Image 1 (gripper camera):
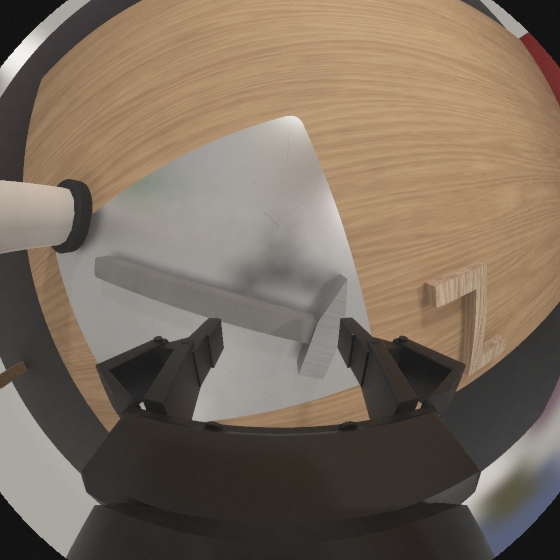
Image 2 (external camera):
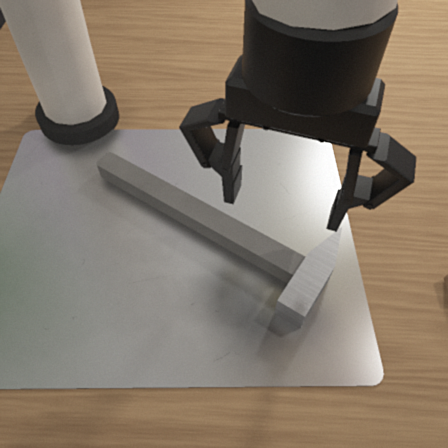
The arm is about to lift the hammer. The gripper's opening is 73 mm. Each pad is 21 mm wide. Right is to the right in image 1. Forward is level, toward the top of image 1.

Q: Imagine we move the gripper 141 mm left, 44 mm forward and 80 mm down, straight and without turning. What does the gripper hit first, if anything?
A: The hammer

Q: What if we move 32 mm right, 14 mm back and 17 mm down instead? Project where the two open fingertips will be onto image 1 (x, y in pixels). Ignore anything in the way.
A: (274, 341) and (371, 338)

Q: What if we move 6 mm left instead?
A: (212, 333) and (328, 333)
